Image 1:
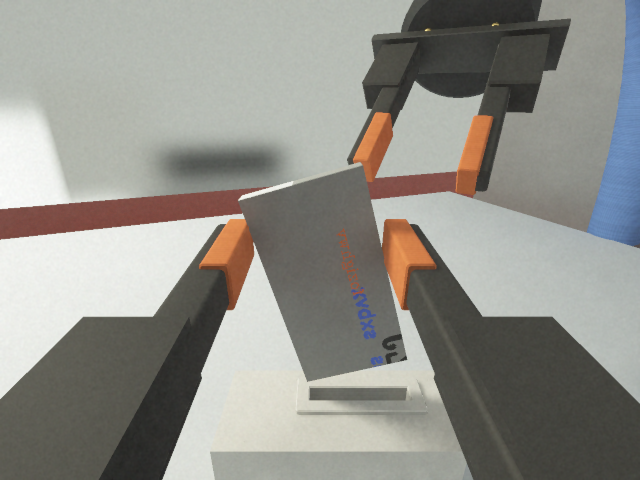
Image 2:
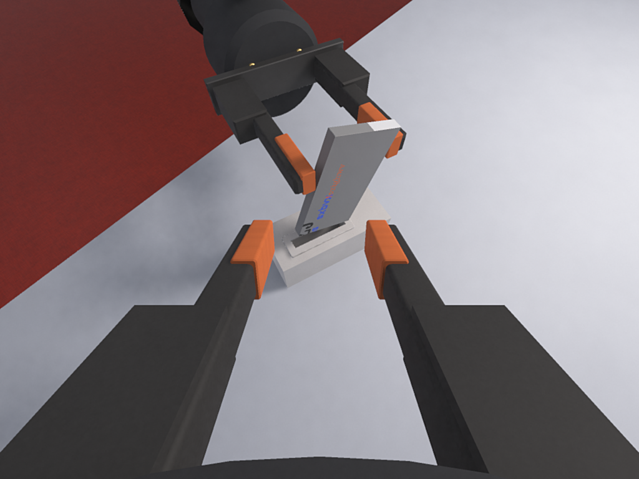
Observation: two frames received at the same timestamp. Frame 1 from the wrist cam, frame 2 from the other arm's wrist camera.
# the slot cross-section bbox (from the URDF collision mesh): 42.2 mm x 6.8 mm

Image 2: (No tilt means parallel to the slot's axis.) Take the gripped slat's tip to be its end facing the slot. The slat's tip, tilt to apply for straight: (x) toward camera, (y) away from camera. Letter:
y

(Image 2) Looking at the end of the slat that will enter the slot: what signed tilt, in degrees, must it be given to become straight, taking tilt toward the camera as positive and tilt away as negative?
-8°

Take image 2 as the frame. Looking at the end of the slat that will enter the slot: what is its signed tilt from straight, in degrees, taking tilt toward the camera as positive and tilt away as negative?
8°

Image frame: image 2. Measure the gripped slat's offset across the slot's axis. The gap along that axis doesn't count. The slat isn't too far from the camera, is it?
No, it isn't.

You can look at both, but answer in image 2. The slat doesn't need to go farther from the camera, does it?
Yes, it does.

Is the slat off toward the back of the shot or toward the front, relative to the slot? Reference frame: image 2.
Toward the front

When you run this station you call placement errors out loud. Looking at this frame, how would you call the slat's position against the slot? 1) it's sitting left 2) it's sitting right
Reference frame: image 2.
2

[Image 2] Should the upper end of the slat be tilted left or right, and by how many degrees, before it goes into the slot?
Left, 13 degrees

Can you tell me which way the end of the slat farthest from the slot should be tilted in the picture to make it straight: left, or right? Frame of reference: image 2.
Left

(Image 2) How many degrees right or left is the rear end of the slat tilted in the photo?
13° right.
